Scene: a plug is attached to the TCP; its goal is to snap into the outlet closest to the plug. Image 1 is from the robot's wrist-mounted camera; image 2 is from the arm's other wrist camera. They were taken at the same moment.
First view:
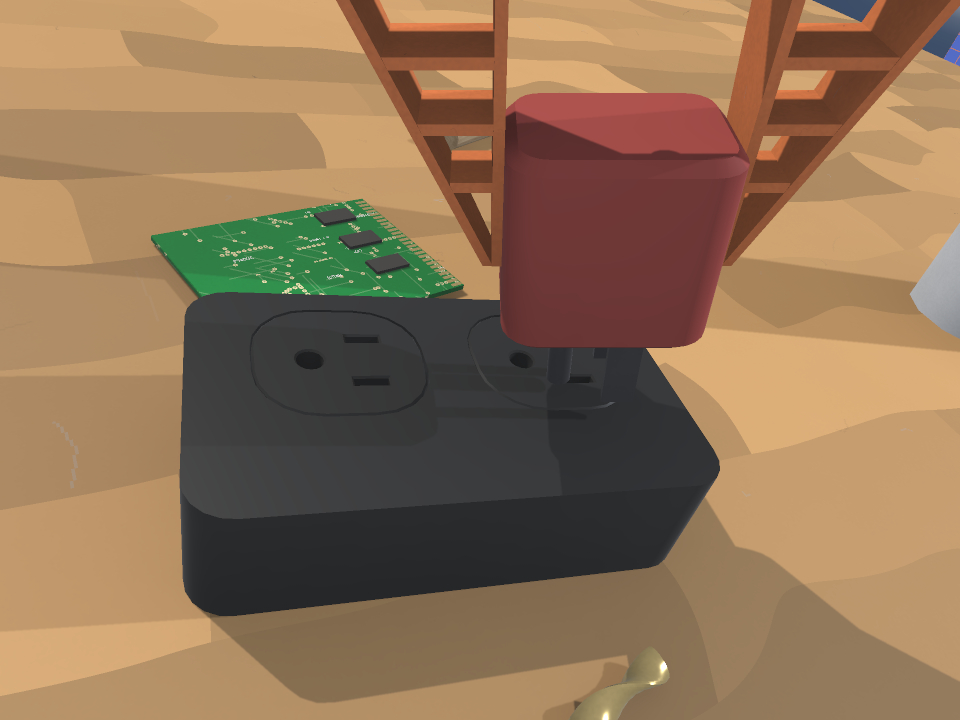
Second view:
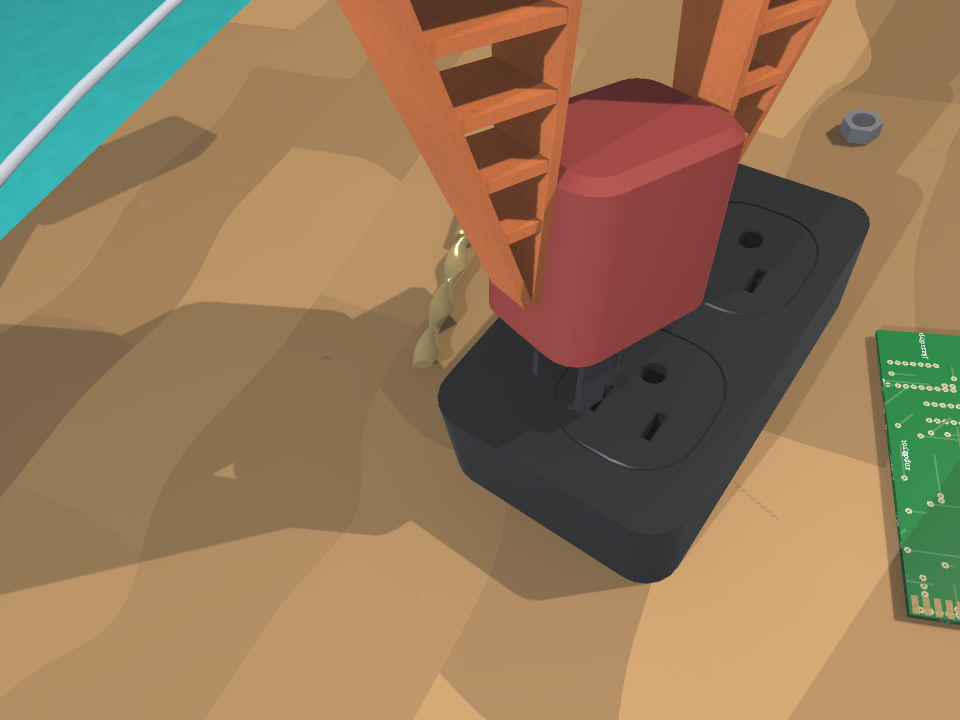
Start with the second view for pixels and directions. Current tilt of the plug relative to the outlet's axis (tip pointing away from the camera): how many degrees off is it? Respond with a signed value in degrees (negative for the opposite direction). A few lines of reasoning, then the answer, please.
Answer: If it were straight, the plug would be seen about 34° from end-on
It's seen about 46° from end-on
Its top leans 46 - 34 = 12° farther from the camera, so its tip points closer to the camera
Final answer: -12
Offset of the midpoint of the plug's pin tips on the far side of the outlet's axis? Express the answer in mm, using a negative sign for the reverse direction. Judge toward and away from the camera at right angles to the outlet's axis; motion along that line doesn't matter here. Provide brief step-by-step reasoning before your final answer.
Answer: The second view: tip at (585, 376), outlet at (638, 392)
The first view: tip at (586, 378), outlet at (546, 358)
Let g be the gap along the axis, d the offset away from the second view's camera, and s the offset to the right in the second view
s ≈ -10.8 mm
In the second view it looks 2.5 mm out along the axis: 0.55 g + 0.84 d + 0.05 s = 2.5
In the first view it looks -0.9 mm out along the axis: 0.81 g - 0.52 d + 0.26 s = -0.9
Solving: g = 3.3 mm, d = 1.5 mm
Final answer: 1.5
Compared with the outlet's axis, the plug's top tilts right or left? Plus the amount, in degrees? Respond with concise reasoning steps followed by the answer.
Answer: Tip at (585, 376)
50 mm back along its center line: (616, 150)
If it were straight, that would be at (577, 190)
The difference has a component of 37.9 px right
At about 6.55 px/mm, that's 37.9 / 6.55 = 5.8 mm
Its top leans asin(5.8 / 50) = 7° that way, so its tip points left
Final answer: 7 deg right
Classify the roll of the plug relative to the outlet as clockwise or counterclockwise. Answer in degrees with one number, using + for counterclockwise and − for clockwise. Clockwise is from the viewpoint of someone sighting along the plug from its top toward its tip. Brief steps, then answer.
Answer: Across its tip, its midline runs from (562, 357) to (609, 396)
Matched to the outlet, that would run from (556, 361) to (615, 391)
So it's rolled about 15° clockwise
Final answer: -15
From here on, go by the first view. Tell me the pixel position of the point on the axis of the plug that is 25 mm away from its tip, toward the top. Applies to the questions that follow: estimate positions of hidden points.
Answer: (600, 279)
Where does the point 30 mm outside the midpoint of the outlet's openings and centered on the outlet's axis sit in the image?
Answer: (591, 238)
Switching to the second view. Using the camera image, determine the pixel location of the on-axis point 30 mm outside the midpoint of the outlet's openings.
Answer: (644, 297)
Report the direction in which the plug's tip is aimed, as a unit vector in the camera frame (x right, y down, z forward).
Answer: [0.00, 0.73, 0.68]
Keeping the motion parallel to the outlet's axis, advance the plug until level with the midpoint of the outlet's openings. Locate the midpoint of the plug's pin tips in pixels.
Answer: (585, 385)
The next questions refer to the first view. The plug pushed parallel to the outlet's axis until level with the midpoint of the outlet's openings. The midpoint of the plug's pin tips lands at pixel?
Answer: (581, 390)
